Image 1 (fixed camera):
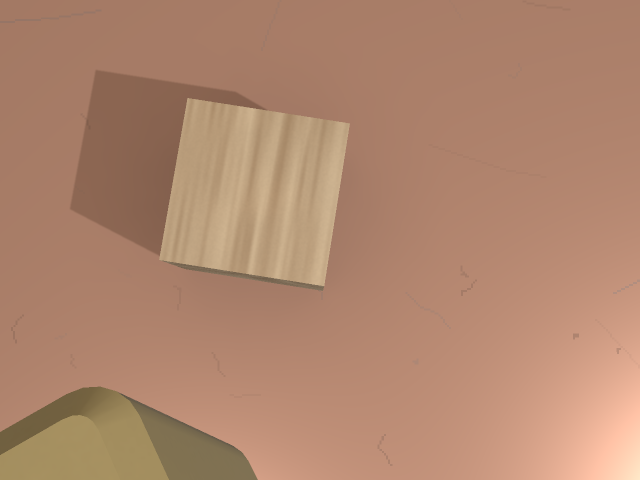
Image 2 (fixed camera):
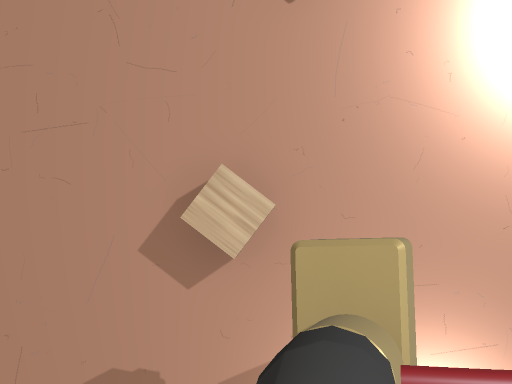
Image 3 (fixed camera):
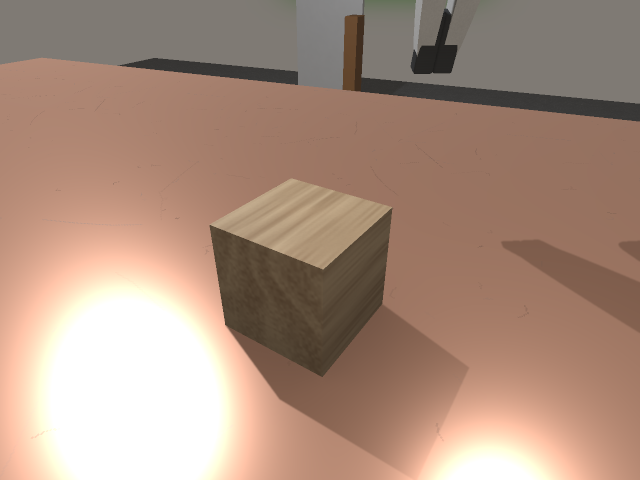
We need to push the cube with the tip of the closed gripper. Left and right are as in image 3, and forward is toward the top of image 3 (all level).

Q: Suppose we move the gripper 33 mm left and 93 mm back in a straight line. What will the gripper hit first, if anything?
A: Nothing
